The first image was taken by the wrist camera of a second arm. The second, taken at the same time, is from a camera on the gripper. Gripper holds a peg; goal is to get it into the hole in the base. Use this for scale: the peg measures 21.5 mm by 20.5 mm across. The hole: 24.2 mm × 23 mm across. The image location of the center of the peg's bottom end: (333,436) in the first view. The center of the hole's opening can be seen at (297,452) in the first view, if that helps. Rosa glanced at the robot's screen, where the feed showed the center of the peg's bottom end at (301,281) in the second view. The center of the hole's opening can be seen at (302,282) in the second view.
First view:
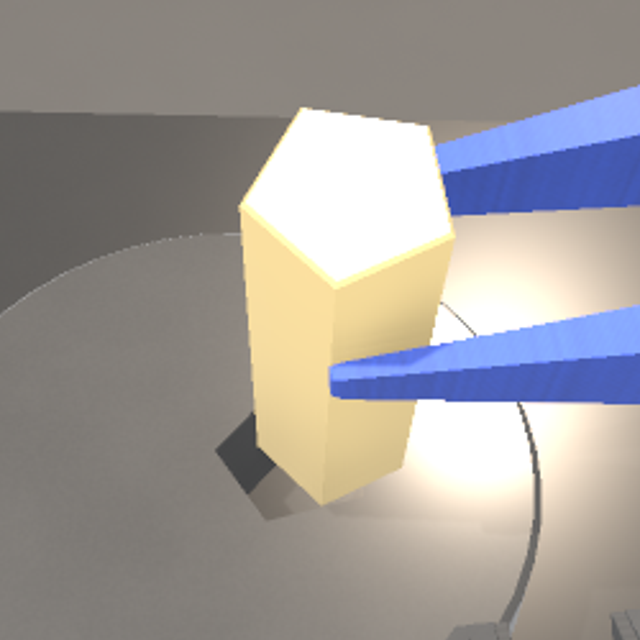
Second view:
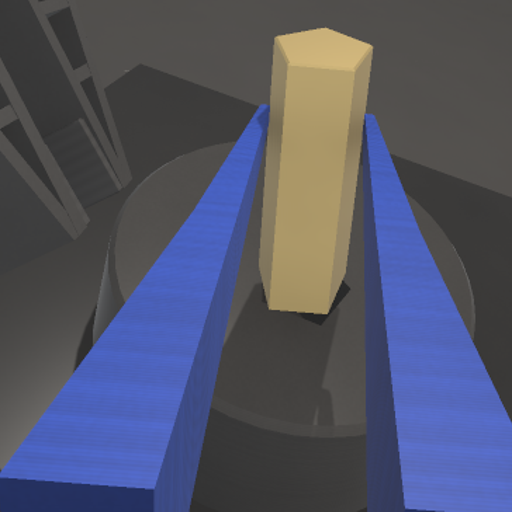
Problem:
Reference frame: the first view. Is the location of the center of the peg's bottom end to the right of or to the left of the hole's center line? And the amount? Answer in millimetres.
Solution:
5.5 mm right
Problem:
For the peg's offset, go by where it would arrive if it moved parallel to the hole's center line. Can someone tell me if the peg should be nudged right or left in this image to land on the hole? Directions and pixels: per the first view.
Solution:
It should be nudged left.
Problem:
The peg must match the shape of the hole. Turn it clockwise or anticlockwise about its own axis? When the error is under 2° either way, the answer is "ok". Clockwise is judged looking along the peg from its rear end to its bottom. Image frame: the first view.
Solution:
clockwise
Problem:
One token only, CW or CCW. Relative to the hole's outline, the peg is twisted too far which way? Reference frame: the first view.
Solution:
CCW
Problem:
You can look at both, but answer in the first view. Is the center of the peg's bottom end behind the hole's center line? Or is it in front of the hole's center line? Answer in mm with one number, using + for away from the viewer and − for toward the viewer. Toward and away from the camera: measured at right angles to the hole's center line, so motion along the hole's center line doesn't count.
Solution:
-0.7
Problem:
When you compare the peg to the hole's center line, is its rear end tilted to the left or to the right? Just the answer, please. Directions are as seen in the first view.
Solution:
right
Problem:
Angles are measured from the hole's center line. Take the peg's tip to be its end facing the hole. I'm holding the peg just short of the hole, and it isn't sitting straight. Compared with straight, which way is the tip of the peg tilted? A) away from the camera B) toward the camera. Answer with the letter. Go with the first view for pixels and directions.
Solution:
A
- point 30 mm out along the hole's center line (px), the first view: (288,332)
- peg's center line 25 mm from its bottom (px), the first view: (339,359)
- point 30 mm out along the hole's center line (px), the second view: (333,184)
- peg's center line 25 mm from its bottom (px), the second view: (309,194)
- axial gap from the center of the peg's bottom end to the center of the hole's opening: 5.3 mm
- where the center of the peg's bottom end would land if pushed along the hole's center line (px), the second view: (295,298)
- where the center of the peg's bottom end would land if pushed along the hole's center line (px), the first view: (333,455)
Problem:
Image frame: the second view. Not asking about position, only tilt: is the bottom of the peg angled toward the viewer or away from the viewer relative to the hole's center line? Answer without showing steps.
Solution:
away
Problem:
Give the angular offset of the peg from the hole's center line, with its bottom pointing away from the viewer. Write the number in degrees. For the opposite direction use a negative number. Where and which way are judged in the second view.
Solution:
2
